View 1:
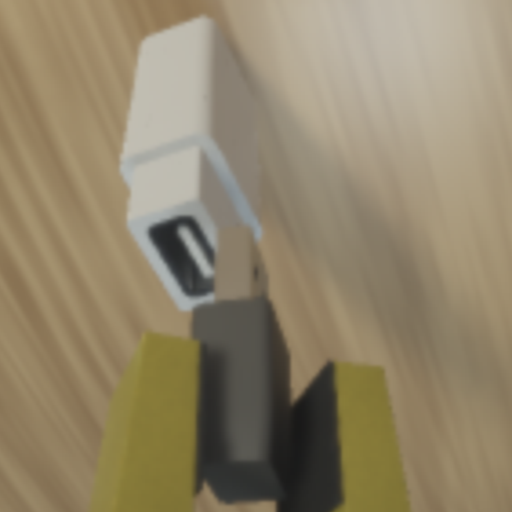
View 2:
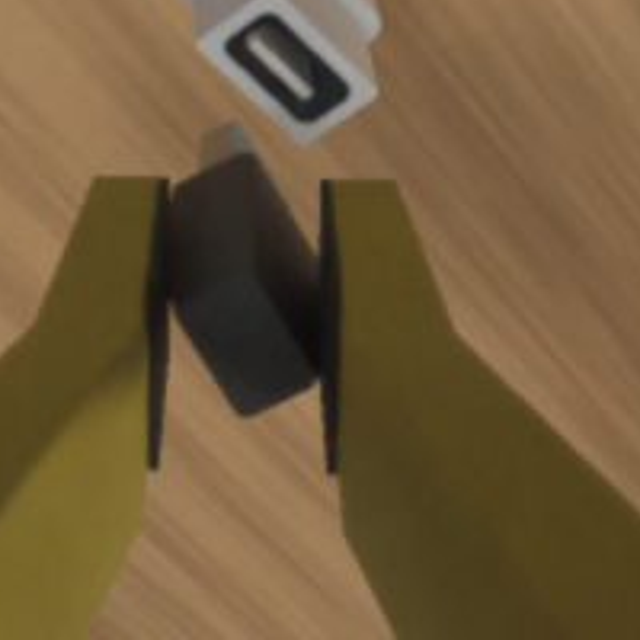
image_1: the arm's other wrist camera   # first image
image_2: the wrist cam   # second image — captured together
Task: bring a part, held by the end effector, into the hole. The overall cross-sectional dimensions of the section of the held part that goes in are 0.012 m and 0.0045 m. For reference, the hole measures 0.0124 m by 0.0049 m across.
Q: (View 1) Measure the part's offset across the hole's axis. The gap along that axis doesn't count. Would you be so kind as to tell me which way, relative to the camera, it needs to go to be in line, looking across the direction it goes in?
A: Away from the camera
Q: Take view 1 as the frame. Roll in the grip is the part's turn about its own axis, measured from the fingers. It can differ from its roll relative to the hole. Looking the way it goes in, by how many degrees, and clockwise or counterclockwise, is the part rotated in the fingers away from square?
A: It's rotated 29.7° counterclockwise away from square.
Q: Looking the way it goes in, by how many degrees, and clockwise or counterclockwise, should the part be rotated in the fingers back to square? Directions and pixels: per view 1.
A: It should be rotated 29.7° clockwise back to square.
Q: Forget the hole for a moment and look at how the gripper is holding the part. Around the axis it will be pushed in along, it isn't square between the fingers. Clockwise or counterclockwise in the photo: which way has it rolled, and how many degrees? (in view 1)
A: counterclockwise, 29.7 degrees
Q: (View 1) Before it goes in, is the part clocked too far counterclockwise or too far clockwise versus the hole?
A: clockwise
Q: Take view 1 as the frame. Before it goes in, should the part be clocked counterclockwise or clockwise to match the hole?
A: counterclockwise
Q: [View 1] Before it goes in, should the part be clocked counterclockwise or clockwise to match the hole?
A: counterclockwise
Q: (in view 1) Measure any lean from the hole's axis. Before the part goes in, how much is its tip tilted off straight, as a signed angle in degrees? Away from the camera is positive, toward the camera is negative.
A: -13.7°
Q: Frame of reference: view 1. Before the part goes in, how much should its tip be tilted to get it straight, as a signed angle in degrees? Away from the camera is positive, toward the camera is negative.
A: +13.7°
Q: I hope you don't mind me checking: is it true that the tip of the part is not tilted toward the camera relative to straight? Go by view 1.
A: No
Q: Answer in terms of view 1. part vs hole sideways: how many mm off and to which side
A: 7.0 mm, right
